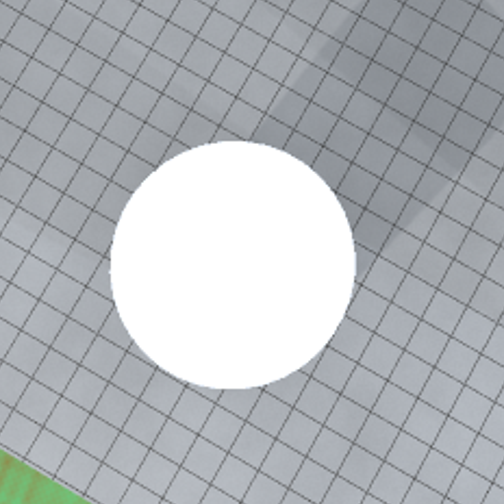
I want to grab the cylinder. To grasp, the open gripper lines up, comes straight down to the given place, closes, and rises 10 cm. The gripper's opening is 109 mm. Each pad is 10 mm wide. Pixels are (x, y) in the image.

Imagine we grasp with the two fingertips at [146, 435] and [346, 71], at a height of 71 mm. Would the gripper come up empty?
No.
